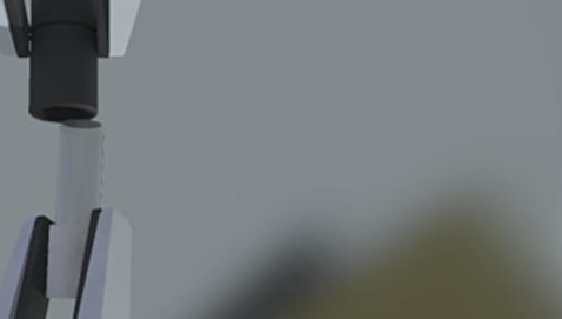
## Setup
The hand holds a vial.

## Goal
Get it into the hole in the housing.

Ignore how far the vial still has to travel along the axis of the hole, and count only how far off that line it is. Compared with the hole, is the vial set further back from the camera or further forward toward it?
Further back

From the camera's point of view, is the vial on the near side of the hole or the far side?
The far side.

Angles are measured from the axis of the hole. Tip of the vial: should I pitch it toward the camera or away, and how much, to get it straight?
Away, 2.6°

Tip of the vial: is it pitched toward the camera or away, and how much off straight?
Toward, 2.6°

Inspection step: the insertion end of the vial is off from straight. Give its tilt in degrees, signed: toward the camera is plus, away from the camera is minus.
2.6°

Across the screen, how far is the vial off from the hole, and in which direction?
4 mm to the right

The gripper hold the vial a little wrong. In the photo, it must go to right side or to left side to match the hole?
Left side

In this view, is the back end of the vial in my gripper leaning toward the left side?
Yes
